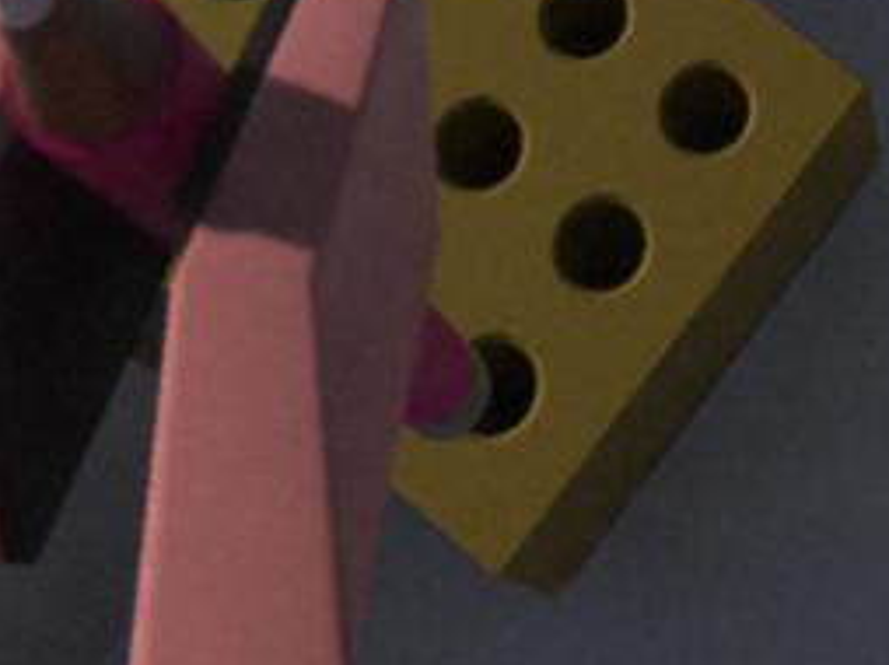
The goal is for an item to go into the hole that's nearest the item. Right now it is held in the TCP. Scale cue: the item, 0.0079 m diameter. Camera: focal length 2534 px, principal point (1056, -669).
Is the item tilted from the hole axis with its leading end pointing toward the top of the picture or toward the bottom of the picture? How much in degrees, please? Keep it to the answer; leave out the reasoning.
down, 1 deg
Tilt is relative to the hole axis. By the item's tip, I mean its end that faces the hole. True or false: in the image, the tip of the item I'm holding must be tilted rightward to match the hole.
True
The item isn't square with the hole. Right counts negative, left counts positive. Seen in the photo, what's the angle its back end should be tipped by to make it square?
3°
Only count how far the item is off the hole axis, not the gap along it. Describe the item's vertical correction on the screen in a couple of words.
Move it up
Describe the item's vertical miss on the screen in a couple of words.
Too far down
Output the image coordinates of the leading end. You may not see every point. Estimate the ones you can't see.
(444, 392)
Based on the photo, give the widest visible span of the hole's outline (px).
99 px
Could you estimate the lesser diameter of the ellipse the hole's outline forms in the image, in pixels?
87 px
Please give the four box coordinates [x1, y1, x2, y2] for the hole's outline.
[446, 340, 536, 436]
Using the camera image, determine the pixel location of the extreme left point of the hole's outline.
(447, 387)
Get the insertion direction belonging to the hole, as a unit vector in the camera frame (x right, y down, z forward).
[-0.03, 0.48, 0.88]
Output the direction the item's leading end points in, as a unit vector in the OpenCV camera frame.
[-0.08, 0.49, 0.87]
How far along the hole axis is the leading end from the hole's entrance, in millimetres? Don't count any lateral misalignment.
Can't tell exactly from nearly end-on: roughly 13 to 42 mm. A look from the side would help.
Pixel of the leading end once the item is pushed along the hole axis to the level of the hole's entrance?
(508, 432)
